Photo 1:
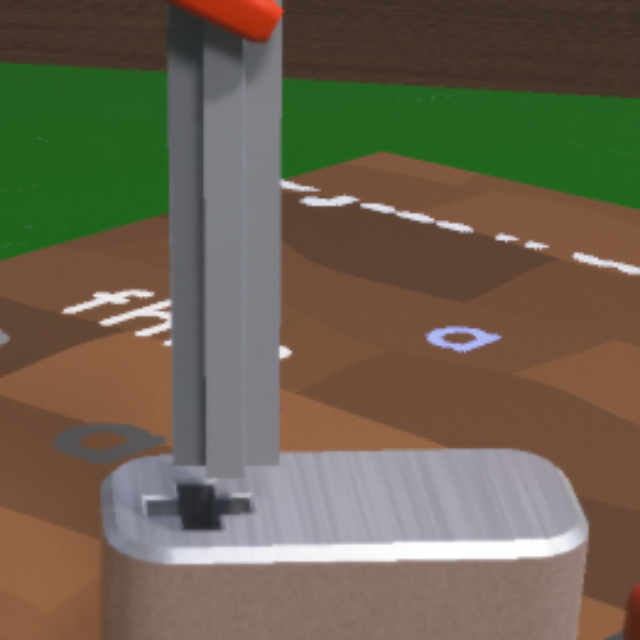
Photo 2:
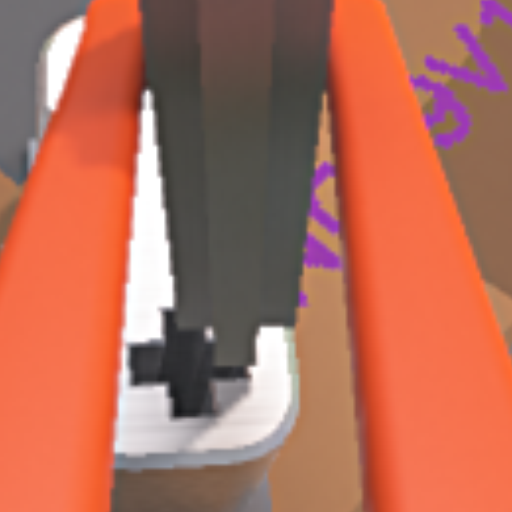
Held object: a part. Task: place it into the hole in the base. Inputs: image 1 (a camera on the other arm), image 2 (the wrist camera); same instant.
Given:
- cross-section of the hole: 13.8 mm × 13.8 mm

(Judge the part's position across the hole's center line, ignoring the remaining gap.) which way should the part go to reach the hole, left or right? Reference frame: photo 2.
left
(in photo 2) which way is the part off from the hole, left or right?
right
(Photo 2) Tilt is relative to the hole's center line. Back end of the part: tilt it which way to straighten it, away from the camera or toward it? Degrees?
Away from the camera, 4°
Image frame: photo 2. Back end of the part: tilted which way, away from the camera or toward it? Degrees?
Toward the camera, 4°
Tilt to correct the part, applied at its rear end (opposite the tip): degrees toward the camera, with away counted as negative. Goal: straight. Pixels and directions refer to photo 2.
-4°
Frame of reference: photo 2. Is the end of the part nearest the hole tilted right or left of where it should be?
right
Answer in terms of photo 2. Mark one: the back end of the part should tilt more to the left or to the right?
right
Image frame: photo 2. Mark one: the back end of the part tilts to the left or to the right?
left
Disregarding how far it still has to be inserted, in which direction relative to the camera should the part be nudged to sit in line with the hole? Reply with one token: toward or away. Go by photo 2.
toward
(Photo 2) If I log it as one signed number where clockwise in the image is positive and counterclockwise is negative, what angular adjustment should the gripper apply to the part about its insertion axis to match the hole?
-6°
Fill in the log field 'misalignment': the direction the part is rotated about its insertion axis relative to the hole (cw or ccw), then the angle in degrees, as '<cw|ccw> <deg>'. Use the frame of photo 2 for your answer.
cw 6
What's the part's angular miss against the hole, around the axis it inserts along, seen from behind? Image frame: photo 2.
6 degrees clockwise
